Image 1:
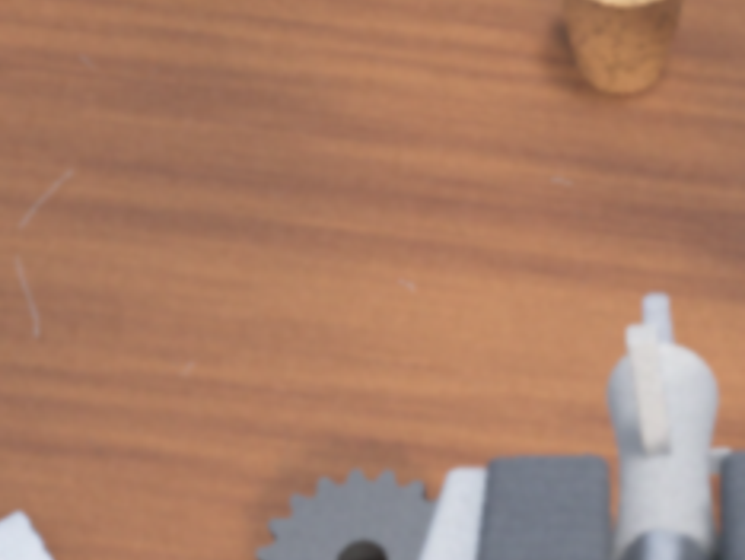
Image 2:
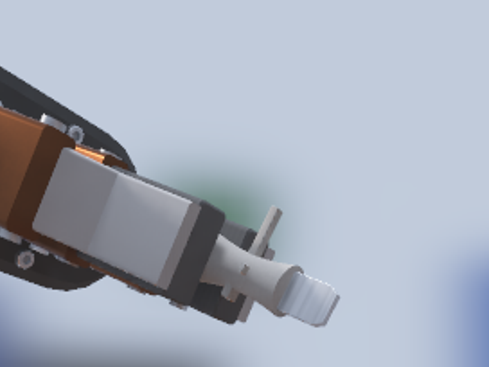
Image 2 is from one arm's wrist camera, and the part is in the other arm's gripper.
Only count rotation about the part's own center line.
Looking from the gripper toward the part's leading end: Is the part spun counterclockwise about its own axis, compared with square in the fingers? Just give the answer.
yes

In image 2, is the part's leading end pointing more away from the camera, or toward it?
toward

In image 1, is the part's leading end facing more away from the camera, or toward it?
away
